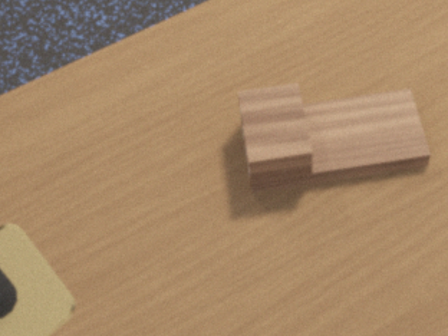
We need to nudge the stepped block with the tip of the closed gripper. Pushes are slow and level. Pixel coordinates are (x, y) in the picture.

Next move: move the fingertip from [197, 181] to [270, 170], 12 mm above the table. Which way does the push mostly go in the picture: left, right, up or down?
right

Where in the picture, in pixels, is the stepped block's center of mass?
[311, 136]

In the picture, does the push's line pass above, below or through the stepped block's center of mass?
Below it

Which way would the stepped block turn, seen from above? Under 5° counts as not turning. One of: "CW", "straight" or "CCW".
CCW
